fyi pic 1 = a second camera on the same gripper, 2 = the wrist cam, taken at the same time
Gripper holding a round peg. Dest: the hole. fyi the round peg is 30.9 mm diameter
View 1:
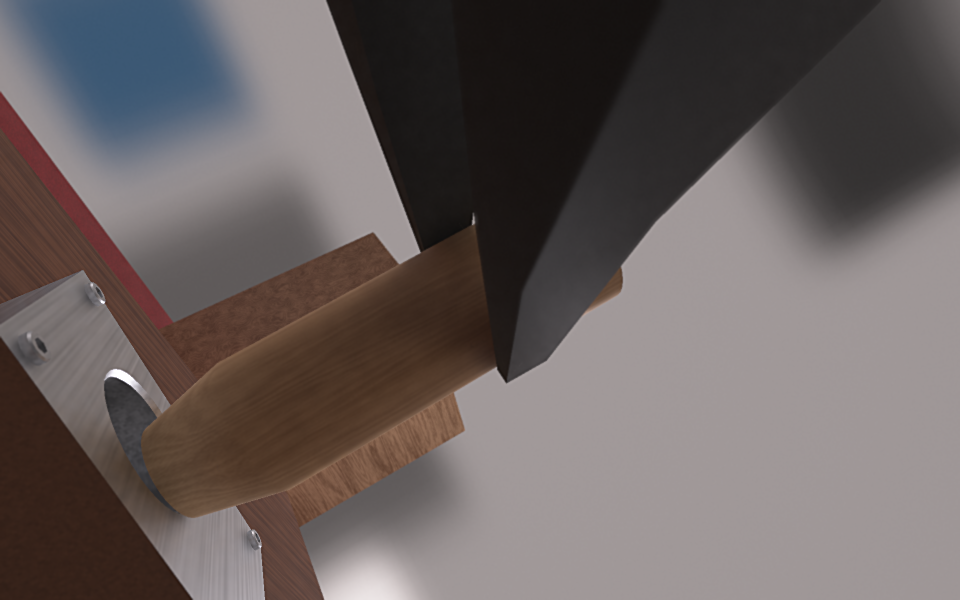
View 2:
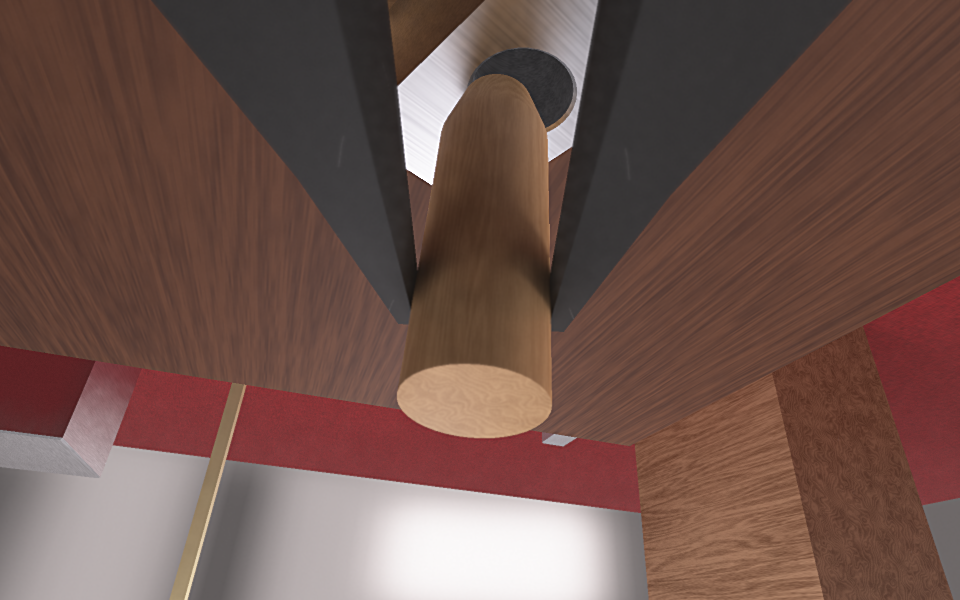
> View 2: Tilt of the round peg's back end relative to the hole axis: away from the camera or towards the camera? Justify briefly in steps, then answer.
If it were straight, the round peg would be seen about 40° from end-on
It's seen about 34° from end-on
Its back end leans 40 - 34 = 6° towards the camera, so its tip points away from the camera
So: towards
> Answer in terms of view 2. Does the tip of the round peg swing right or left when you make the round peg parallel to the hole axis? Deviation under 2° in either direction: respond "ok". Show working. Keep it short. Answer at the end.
Tip at [496, 105]
50 mm back along its center line: [488, 220]
If it were straight, that would be at [490, 235]
The difference has a component of 2.3 px left
At about 3.87 px/mm, that's 2.3 / 3.87 = 0.6 mm
Its back end leans asin(0.6 / 50) = 1° that way, so its tip points right
So: ok
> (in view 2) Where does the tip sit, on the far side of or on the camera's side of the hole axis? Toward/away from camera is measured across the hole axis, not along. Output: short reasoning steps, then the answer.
View 2: tip at [496, 105], hole at [521, 96]
View 1: tip at [174, 471], hole at [151, 440]
Let g be the gap along the axis, d the offset away from view 2's camera, and s the offset to the right in view 2
s ≈ -7.5 mm
In view 2 it looks 2.7 mm out along the axis: 0.64 g + 0.77 d + 0.02 s = 2.7
In view 1 it looks 1.0 mm out along the axis: 0.96 g + 0.24 d + 0.13 s = 1.0
Solving: g = 1.4 mm, d = 2.5 mm
So: far side
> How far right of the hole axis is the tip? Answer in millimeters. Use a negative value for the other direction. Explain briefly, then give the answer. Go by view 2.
Tip at [496, 105], hole at [521, 96]
Gap along the axis ≈ 1.4 mm
Pushed straight in, it lands at [496, 102]
Its miss has a component of 24.4 px left
Scale that way ≈ 3.27 px/mm
Offset = 24.4 / 3.27 = 7.5 mm
So: -7.5
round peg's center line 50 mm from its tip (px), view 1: [387, 350]
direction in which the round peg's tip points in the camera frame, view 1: [-0.86, 0.49, -0.16]
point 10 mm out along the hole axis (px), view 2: [521, 119]
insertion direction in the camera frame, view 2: [0.05, -0.86, 0.52]
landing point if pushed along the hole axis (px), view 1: [168, 474]
